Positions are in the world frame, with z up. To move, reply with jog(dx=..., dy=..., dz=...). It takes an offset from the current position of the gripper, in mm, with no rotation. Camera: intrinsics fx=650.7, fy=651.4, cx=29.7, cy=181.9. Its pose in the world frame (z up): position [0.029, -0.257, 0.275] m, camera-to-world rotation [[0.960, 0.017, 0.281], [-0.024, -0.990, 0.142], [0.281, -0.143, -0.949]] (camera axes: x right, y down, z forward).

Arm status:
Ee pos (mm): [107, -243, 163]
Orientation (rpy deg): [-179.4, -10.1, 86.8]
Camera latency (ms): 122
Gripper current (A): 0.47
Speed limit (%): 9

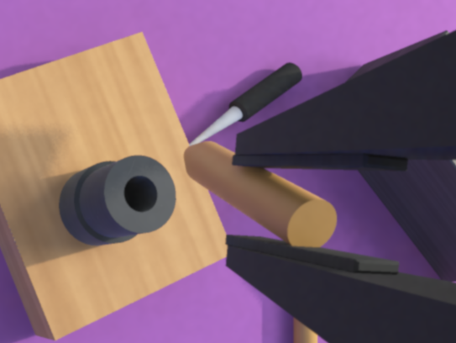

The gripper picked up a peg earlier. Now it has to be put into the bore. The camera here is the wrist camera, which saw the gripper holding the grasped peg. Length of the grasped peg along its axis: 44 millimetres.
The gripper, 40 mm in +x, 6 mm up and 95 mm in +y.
jog(dx=40, dy=95, dz=6)
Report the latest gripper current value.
0.47 A
